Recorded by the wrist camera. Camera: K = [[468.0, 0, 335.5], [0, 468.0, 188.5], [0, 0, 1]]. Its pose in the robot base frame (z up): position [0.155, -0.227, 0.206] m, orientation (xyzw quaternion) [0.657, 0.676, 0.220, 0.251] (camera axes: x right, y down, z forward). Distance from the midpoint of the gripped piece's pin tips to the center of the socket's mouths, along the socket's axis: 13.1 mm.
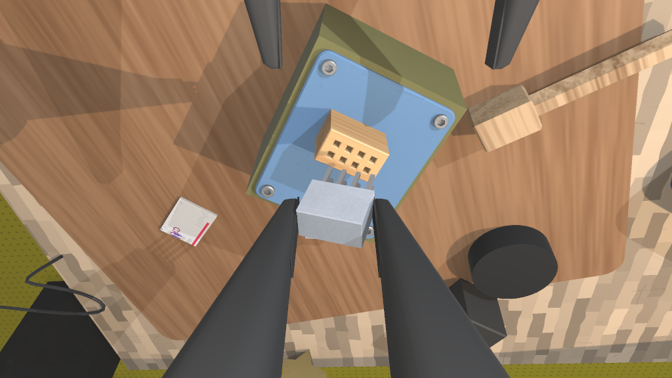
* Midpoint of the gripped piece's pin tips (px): (351, 177)
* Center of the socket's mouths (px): (351, 157)
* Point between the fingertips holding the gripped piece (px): (336, 205)
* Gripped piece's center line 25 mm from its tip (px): (330, 226)
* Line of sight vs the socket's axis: 29°
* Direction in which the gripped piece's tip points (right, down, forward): [0.29, -0.63, 0.72]
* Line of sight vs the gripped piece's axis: 42°
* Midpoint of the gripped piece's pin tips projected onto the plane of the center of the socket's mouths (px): (350, 159)
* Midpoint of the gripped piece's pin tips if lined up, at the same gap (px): (352, 175)
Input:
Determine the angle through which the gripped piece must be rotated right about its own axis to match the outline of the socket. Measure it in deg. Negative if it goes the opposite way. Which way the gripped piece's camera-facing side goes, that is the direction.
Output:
26
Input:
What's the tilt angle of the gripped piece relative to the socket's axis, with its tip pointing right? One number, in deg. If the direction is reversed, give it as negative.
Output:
17
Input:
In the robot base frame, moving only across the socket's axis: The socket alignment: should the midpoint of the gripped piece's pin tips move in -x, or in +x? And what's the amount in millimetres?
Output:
-x, 1 mm
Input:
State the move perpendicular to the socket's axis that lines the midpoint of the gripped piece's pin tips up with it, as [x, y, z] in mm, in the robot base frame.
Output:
[-0.9, 0.4, -0.1]
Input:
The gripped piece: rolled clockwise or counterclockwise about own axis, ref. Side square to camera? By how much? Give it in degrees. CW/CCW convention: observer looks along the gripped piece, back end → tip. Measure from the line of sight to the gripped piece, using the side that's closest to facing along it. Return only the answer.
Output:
Counterclockwise, 18°
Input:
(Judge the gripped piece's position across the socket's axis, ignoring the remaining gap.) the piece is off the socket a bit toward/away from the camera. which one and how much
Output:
away, 1 mm
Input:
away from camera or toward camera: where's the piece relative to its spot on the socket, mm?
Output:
away from camera, 1 mm
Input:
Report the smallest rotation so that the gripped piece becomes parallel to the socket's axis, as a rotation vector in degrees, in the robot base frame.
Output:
[-17, -9, -1]
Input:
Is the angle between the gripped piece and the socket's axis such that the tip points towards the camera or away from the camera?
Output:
Towards
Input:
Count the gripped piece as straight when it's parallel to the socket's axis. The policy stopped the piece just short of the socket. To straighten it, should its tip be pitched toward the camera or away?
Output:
Its tip should be pitched away from the camera.
